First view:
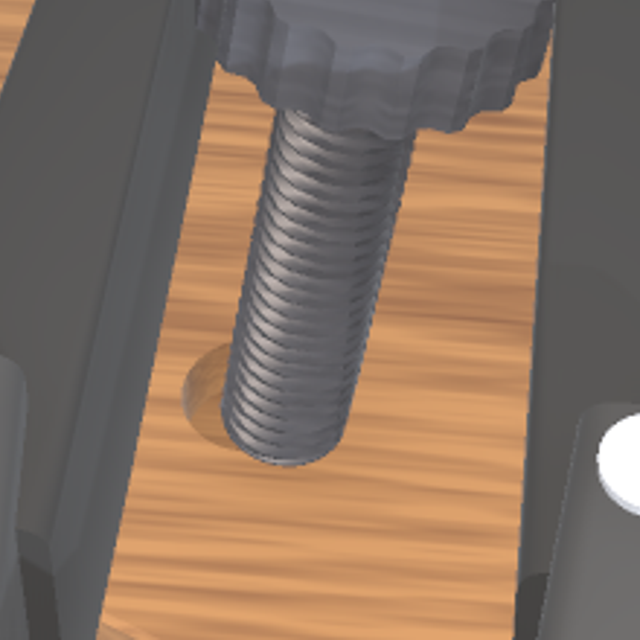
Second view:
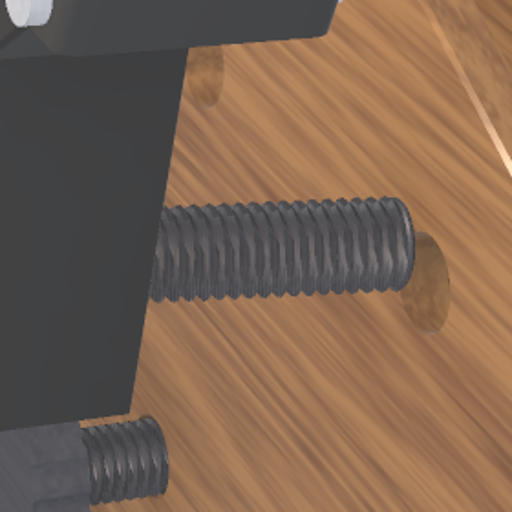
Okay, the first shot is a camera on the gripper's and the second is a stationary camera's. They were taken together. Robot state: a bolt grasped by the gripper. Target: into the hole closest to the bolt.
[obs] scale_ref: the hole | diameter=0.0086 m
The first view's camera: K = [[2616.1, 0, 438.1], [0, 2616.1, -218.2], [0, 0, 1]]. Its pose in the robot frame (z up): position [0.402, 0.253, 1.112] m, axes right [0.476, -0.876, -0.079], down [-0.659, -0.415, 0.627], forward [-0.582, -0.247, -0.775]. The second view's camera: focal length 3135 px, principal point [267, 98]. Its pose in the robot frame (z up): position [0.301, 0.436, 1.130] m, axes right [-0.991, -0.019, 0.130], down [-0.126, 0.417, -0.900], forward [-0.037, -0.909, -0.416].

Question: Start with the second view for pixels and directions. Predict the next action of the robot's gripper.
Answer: Tilt the bolt's tail end 3.7° down in the image and 7.5° toward the camera, pivoting on its leading end. Shift the bolt 3 mm down in the image and 1 mm toward the camera. Then push it straight in.
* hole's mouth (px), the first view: [250, 393]
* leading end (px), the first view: [283, 415]
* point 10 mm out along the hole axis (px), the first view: [247, 288]
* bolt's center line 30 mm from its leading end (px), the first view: [356, 73]
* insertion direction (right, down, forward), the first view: [-0.02, 0.78, 0.63]
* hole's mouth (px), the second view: [424, 283]
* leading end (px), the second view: [399, 243]
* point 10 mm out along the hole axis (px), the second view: [316, 296]
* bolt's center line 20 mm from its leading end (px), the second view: [167, 254]
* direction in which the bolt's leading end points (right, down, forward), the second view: [0.95, -0.03, 0.32]
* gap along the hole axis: 2 mm
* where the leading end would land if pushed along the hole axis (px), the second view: [415, 241]
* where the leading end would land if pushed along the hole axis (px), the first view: [283, 431]
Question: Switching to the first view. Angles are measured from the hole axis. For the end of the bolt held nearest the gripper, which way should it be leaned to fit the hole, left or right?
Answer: left
